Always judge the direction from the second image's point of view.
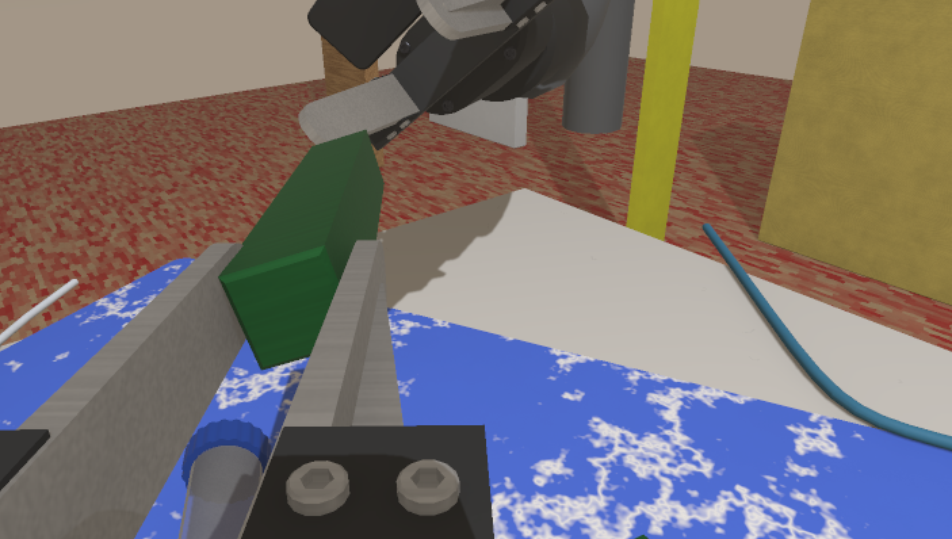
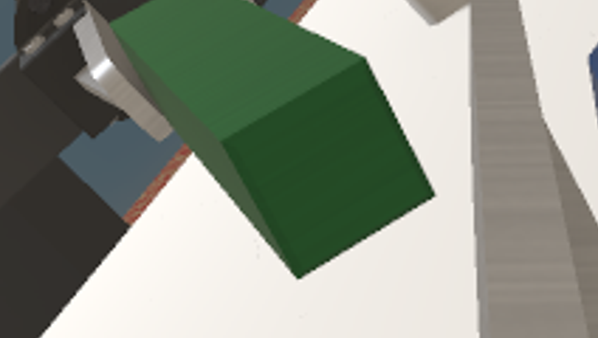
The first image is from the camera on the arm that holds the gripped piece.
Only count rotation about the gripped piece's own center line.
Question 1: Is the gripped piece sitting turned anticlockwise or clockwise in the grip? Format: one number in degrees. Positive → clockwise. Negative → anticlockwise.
+15
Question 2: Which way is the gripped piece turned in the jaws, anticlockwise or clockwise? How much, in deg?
clockwise, 15 deg
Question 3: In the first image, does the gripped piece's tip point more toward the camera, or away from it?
away
